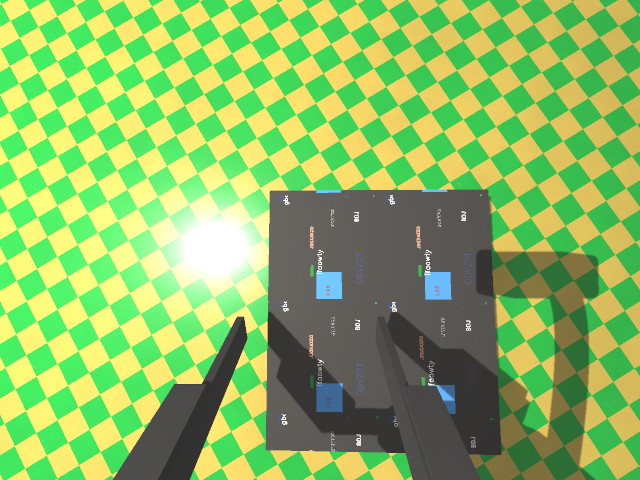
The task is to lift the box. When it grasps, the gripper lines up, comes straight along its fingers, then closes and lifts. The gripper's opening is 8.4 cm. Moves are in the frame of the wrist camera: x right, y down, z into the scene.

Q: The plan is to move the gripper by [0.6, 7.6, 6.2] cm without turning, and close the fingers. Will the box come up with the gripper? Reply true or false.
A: false

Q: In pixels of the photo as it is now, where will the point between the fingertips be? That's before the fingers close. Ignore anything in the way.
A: [319, 384]

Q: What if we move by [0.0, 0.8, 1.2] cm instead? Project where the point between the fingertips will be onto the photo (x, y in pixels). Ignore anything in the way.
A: [311, 331]
